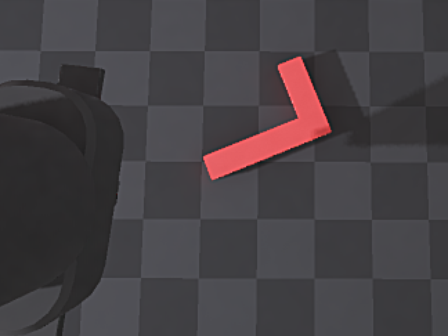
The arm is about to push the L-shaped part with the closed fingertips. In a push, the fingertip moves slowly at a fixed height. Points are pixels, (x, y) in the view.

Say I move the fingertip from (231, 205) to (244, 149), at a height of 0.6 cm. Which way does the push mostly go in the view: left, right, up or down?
up

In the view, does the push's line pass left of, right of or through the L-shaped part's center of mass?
Left of it

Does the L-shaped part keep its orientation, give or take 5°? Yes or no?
No
